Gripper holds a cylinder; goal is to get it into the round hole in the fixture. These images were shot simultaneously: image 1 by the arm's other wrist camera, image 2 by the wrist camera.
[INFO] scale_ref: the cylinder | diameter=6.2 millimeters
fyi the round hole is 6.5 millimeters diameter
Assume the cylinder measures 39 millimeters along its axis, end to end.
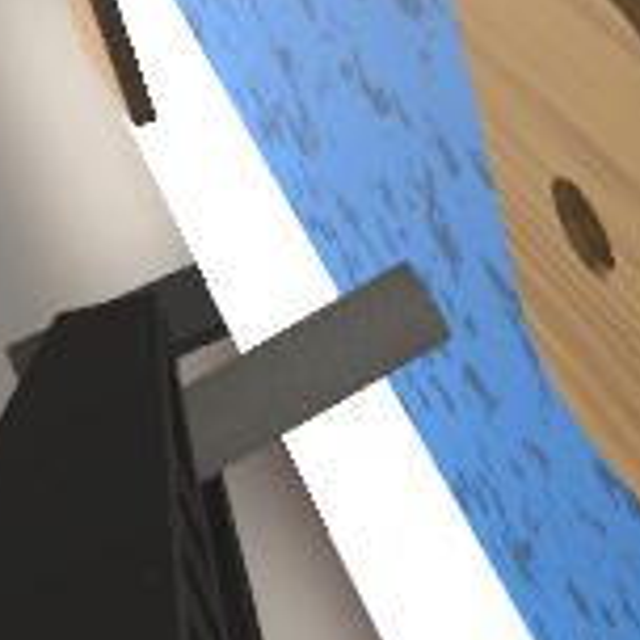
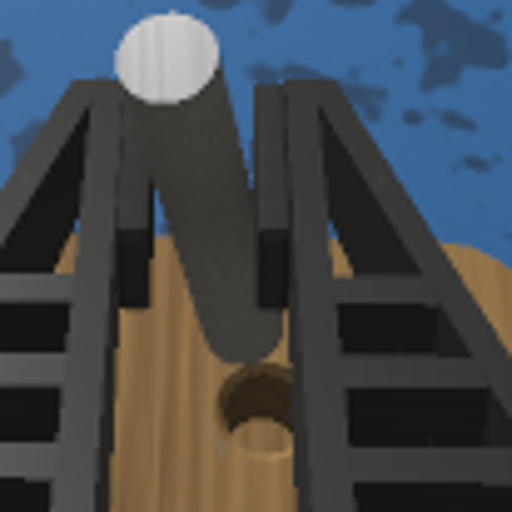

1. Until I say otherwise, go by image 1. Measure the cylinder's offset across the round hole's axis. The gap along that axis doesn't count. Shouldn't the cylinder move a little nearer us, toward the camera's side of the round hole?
Yes
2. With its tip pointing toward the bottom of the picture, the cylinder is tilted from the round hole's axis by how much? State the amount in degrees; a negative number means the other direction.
-5
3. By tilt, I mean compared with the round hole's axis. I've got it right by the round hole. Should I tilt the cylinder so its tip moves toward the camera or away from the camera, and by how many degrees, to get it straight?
Tip away from the camera, 6°
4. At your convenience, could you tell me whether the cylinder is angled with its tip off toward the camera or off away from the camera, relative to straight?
Toward
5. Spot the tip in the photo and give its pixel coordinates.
(427, 299)
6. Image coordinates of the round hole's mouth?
(583, 229)
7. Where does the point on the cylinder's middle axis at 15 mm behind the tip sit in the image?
(237, 408)
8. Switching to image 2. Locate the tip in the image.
(243, 326)
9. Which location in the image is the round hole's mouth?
(265, 410)
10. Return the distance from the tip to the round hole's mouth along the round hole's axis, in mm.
11.1 mm
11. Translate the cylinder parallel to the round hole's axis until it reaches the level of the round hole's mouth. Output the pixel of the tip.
(240, 382)
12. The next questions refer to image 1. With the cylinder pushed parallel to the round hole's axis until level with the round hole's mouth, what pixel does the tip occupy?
(570, 234)
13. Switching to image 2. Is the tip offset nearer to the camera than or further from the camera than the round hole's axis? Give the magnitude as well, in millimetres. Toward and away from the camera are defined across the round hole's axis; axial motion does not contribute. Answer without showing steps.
further, 2.1 mm
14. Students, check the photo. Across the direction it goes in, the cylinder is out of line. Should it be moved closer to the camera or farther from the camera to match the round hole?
Closer
